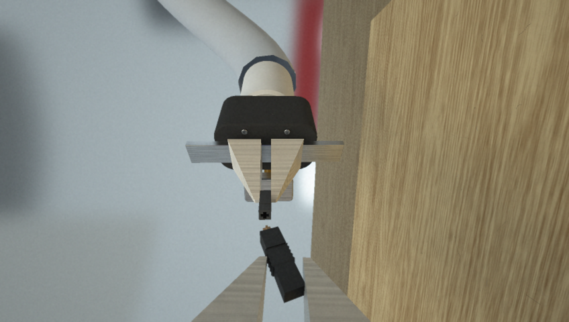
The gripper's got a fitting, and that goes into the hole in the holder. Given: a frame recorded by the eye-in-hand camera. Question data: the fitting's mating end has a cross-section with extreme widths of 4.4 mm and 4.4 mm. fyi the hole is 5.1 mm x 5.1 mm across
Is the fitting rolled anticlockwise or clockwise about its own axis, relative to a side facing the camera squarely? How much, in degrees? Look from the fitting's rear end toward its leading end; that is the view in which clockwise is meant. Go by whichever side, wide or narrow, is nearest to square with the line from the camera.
Can't tell exactly from this view: probably between 24 degrees clockwise and 18 degrees anticlockwise. A closer look or another angle would help.
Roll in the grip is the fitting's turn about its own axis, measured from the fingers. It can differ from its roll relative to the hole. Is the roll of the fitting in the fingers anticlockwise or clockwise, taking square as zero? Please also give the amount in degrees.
Hard to tell from this view: probably between 34 degrees clockwise and 8 degrees anticlockwise. A closer look or another angle would help.
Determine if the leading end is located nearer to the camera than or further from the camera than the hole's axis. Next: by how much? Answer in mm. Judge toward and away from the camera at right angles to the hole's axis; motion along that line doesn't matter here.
1 mm nearer
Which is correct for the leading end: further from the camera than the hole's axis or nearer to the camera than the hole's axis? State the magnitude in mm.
1 mm nearer
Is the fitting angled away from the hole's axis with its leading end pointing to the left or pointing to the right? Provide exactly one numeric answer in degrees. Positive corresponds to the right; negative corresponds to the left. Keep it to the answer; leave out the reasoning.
-18
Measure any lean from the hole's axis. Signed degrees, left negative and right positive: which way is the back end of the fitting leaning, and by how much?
+18°
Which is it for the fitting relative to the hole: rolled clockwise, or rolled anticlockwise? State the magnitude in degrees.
Hard to tell from this view: somewhere between 35 degrees clockwise and 7 degrees anticlockwise. I'd look again from closer, or from another side.
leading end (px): (266, 228)
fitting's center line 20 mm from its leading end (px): (277, 254)
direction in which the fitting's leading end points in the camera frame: [-0.36, -0.43, 0.82]
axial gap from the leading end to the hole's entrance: 13 mm
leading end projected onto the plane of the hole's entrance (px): (266, 214)
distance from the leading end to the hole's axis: 2 mm
